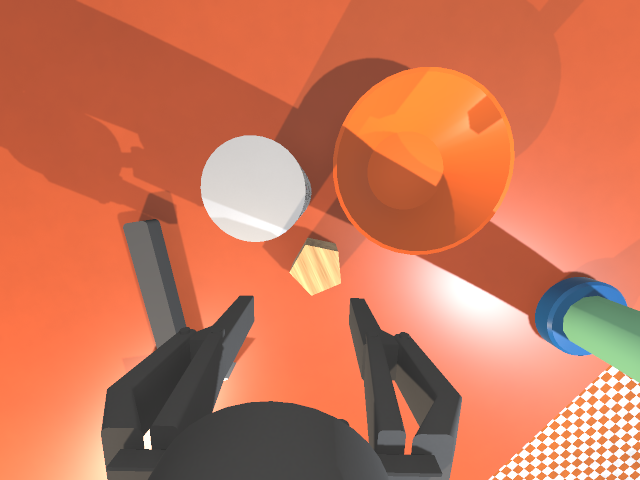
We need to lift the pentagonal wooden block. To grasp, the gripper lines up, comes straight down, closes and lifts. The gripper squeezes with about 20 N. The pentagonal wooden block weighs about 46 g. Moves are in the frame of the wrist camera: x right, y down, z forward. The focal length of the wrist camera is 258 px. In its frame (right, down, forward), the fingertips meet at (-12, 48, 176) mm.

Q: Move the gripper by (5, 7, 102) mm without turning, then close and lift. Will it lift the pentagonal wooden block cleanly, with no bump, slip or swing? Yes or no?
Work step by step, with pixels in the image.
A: Open fingertips: (282, 290) and (342, 291)
Their height above the table: 23 mm
Way in: clear.
The fingers overlap it by 19 mm from their tips.
They meet a corner or a slope.
That's too steep for friction to hold.
Answer: No

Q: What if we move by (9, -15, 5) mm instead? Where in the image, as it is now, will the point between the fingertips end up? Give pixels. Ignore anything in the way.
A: (315, 287)

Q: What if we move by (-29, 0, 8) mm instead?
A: (262, 307)
